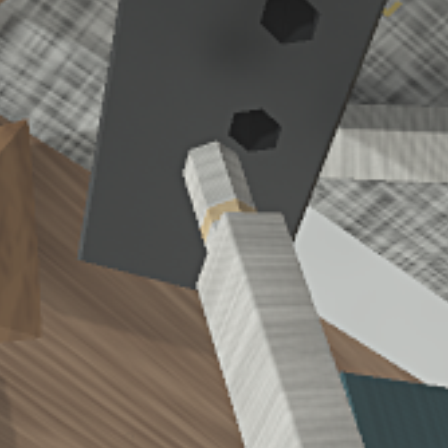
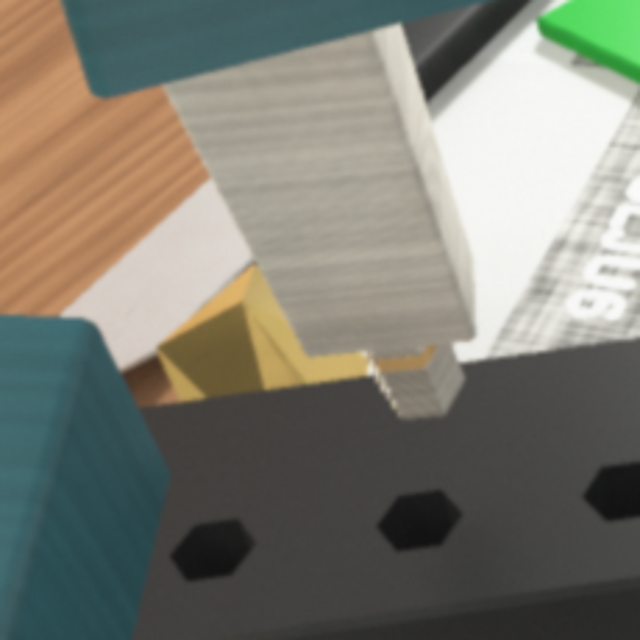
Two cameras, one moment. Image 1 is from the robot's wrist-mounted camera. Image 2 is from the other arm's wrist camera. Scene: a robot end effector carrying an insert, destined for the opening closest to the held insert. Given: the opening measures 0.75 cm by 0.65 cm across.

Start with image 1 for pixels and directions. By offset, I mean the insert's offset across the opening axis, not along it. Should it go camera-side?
No.
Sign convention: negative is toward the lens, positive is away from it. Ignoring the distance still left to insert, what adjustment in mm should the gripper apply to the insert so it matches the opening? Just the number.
2.8
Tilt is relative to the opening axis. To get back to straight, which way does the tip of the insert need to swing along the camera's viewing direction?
Away from the camera
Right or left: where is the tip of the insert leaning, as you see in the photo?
left
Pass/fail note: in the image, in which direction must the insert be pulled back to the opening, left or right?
Right
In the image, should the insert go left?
No
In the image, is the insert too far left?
Yes
